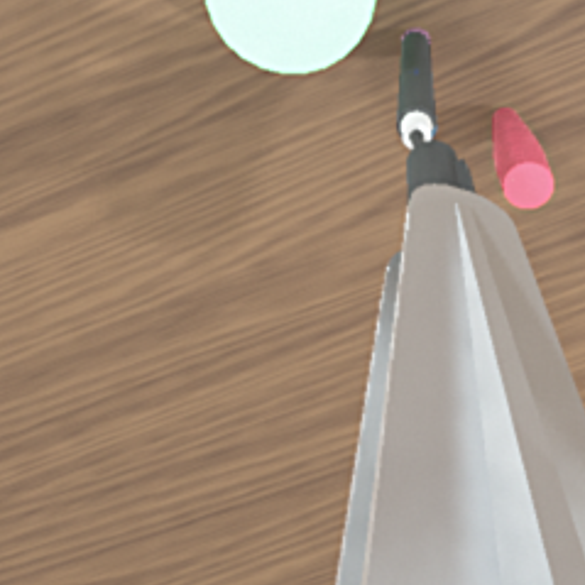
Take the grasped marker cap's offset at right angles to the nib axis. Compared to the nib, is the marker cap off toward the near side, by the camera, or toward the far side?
Toward the far side, 1.9 mm.
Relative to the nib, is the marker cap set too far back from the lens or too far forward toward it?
Too far back from the lens, 1.9 mm.
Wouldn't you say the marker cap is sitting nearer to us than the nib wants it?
No
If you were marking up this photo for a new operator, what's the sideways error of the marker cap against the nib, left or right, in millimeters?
Right, 4.1 mm
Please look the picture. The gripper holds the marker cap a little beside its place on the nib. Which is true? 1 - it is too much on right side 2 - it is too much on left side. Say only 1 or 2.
1
